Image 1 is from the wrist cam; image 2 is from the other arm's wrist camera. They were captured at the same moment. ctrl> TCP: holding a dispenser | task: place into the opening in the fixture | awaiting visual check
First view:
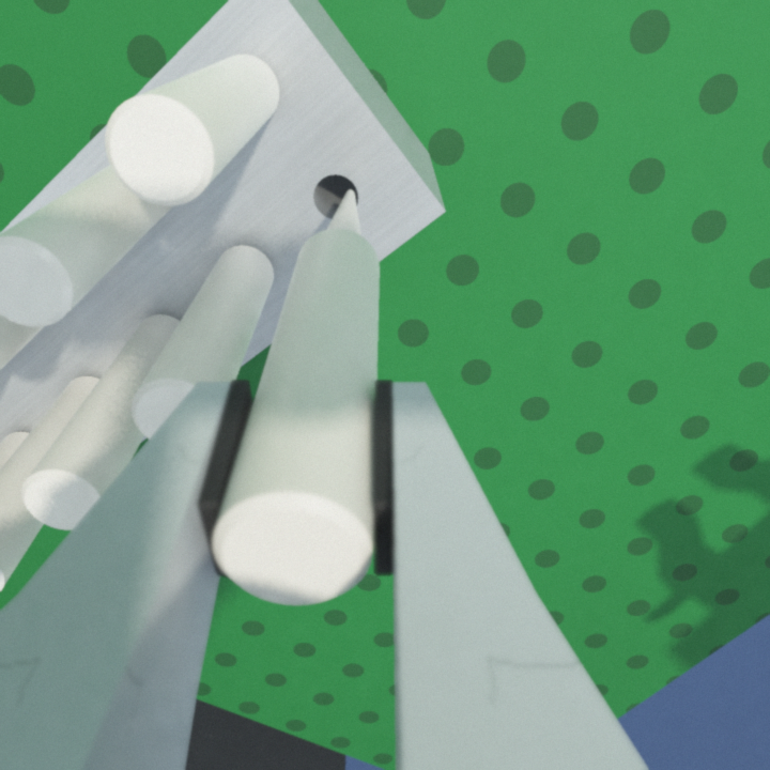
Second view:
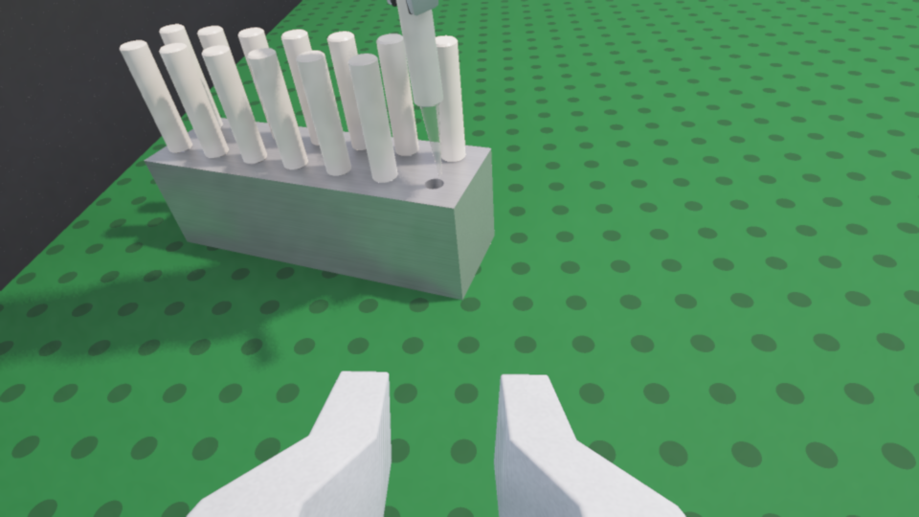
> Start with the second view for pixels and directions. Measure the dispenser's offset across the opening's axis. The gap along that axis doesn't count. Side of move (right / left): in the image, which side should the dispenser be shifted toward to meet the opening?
Left
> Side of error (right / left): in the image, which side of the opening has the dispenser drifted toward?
Right
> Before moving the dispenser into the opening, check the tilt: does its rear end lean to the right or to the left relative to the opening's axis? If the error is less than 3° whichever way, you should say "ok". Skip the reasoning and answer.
ok
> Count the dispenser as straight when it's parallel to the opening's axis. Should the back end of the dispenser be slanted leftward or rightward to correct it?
It should be slanted rightward.
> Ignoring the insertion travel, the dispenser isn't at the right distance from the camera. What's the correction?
Move it farther from the camera.
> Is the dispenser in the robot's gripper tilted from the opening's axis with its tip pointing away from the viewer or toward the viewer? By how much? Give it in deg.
1° away
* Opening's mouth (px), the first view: (336, 197)
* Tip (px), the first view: (350, 194)
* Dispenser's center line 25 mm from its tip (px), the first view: (344, 231)
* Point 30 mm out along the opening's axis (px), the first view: (326, 236)
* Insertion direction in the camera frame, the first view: [0.00, -0.51, 0.86]
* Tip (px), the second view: (440, 175)
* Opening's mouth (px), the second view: (434, 183)
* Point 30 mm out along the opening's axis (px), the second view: (428, 134)
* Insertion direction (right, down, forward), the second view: [0.07, 0.76, 0.64]
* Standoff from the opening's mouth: 6 mm
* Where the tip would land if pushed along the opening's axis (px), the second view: (441, 185)
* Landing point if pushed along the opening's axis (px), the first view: (351, 187)
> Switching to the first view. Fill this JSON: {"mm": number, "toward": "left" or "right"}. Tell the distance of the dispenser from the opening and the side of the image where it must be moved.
{"mm": 4, "toward": "left"}
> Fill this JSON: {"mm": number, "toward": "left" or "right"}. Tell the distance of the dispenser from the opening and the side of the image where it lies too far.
{"mm": 4, "toward": "right"}
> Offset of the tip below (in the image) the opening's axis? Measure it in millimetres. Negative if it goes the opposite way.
-2
